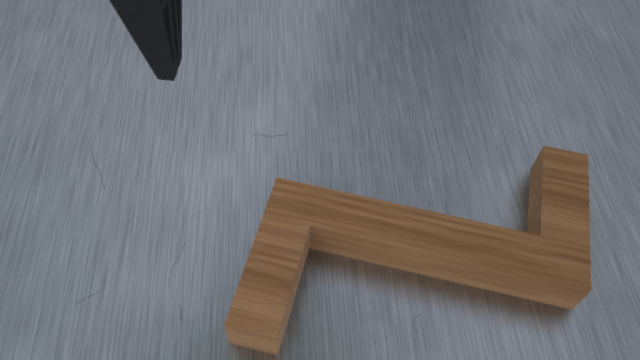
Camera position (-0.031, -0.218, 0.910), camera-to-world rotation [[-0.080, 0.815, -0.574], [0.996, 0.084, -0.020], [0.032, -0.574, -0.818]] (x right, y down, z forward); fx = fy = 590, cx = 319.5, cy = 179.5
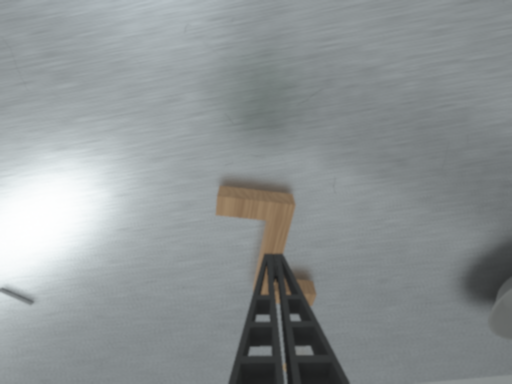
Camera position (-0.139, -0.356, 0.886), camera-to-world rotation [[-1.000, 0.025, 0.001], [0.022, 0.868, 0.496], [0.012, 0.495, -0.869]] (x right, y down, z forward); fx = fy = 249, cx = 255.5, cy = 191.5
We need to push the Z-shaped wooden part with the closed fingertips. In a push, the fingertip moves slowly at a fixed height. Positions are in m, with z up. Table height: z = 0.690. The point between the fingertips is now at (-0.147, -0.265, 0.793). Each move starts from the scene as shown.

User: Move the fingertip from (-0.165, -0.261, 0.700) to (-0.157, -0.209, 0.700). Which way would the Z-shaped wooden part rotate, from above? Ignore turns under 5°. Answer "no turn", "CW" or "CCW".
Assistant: no turn

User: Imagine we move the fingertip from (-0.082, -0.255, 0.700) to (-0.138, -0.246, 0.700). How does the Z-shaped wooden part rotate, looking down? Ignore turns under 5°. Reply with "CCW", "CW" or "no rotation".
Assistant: CW

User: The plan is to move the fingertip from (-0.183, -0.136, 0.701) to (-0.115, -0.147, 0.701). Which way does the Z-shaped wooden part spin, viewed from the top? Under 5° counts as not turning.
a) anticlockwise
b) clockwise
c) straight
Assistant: b

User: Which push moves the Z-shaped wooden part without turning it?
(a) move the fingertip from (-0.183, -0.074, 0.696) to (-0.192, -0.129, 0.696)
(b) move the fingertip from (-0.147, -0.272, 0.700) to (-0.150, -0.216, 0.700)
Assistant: (b)

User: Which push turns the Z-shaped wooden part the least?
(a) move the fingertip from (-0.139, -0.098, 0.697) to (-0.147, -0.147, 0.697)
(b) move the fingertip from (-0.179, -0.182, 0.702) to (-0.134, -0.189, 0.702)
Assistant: (a)
